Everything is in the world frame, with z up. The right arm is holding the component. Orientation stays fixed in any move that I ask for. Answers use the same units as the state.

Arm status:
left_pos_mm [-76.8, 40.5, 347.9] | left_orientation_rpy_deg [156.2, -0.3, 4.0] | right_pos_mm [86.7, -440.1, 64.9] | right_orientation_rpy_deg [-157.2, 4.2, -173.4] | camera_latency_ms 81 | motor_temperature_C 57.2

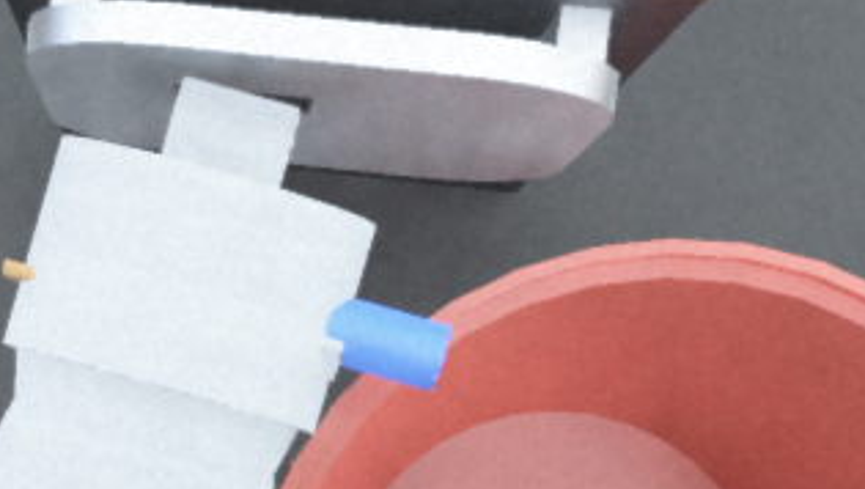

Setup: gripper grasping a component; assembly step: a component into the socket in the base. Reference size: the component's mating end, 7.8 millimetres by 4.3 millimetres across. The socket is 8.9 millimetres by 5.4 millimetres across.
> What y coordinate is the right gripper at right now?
-440.1 mm
